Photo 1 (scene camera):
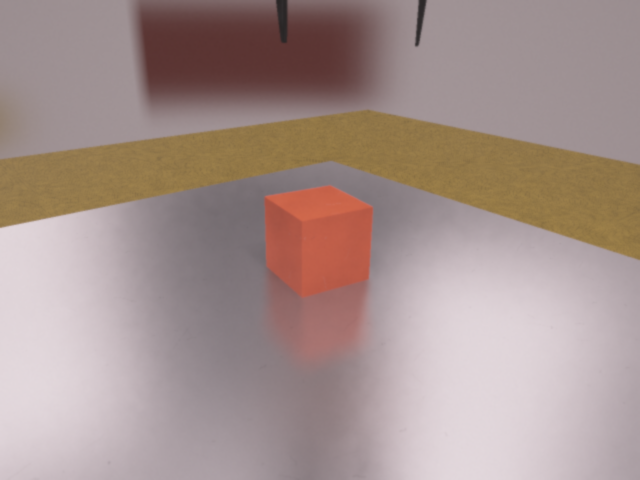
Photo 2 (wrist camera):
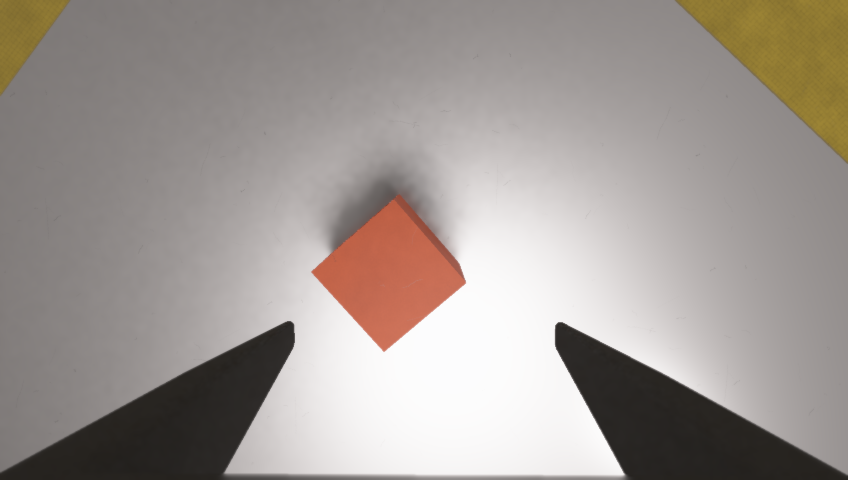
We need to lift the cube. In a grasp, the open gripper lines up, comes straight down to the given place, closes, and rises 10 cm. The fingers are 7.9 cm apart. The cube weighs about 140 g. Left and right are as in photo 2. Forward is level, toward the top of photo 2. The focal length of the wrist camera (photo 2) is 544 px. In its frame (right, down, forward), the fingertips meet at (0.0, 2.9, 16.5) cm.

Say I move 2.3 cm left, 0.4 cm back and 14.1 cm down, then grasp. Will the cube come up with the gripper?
No.

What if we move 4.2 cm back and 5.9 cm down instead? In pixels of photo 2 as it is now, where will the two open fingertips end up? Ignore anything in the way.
(331, 387) and (518, 388)

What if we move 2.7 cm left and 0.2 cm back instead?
(207, 338) and (466, 339)

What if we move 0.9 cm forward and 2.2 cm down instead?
(309, 288) and (540, 289)

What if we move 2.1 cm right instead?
(364, 334) and (624, 335)
